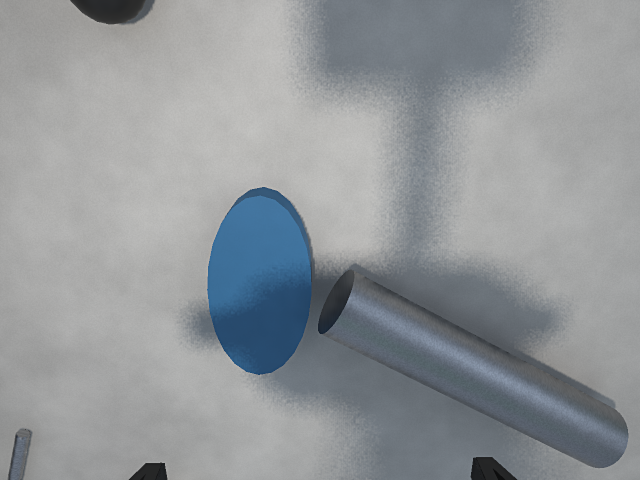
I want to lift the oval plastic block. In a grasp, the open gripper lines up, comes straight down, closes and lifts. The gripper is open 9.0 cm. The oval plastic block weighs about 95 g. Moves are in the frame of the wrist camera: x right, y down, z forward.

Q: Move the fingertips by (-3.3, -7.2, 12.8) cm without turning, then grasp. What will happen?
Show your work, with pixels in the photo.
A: Open fingertips: (184, 233) and (341, 231)
Their height above the table: 1.1 cm
Way in: clear.
The fingers overlap it by 0.9 cm from their tips.
Width at the pads: 5.0 cm
Once gripped, the pads press on it about 15° from head-on.
Weight: about 95 g
Center of mass: (261, 284), 3.4 cm horizontally from the middle of where it's gripped
The pads can hold that.
Answer: It's held firmly, and lifts cleanly.
